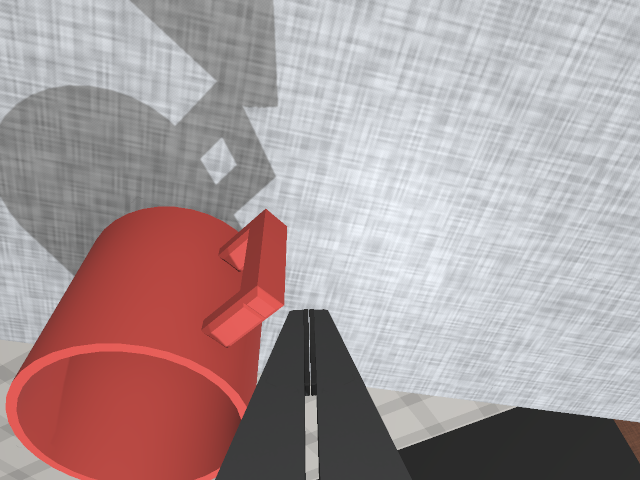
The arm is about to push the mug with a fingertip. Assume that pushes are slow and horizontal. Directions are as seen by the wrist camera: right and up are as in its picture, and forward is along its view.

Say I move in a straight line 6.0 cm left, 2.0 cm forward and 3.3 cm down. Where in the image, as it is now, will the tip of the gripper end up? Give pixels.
(145, 396)

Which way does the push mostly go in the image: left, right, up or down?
left

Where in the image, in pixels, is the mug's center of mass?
(171, 323)

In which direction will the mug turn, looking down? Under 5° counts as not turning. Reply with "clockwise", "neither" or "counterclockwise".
neither
